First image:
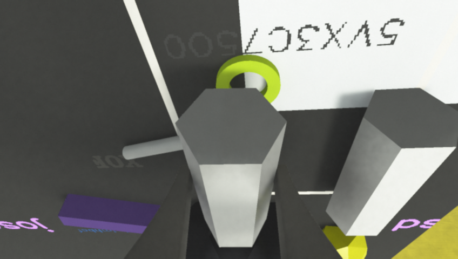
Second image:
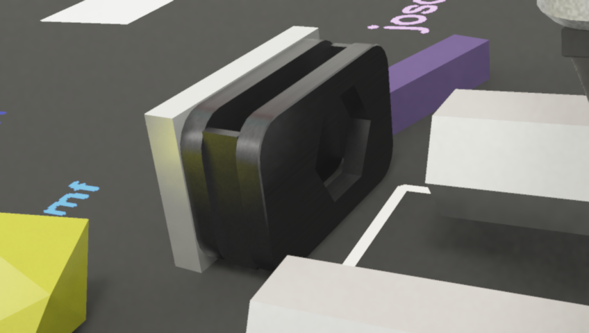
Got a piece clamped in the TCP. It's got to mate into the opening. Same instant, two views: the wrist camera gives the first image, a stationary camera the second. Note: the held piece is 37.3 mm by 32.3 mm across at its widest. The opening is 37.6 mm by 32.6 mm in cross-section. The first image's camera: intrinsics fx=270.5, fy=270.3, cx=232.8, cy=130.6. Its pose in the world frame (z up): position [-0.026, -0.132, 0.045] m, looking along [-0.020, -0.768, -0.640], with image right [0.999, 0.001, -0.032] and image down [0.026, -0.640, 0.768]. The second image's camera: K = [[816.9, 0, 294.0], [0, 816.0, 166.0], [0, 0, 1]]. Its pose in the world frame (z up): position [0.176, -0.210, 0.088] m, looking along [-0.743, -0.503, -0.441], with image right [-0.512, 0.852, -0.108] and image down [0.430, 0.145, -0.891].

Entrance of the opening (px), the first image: (233, 234)
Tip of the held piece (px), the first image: (235, 218)
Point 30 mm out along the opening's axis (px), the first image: (234, 218)
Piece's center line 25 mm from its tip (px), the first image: (234, 202)
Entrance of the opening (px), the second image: (344, 143)
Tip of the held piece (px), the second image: (448, 152)
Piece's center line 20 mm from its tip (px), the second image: (516, 158)
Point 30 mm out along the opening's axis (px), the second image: (433, 156)
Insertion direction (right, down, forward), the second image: [-0.85, -0.15, 0.50]
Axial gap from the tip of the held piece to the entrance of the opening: 35.3 mm
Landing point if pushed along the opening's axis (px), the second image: (342, 137)
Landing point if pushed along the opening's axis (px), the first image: (235, 238)

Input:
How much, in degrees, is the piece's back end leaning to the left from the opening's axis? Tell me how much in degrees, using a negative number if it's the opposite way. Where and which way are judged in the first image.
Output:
1

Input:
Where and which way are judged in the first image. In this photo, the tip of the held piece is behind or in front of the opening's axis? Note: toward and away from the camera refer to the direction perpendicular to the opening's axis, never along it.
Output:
In front

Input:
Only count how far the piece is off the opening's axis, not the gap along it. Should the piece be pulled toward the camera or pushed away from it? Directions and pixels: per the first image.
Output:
pushed

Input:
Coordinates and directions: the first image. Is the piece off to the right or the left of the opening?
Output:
It's off to the right.

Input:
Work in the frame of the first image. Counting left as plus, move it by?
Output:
0.8 mm

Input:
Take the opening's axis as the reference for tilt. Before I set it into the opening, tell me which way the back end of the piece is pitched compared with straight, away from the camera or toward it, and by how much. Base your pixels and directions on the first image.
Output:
Toward the camera by 3°

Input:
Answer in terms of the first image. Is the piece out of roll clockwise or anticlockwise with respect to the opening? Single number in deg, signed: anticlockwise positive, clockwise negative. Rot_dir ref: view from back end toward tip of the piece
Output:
2

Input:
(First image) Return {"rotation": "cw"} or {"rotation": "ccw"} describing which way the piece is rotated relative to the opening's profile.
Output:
{"rotation": "ccw"}

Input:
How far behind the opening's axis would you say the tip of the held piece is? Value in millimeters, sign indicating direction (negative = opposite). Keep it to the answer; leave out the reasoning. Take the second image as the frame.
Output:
-2.0
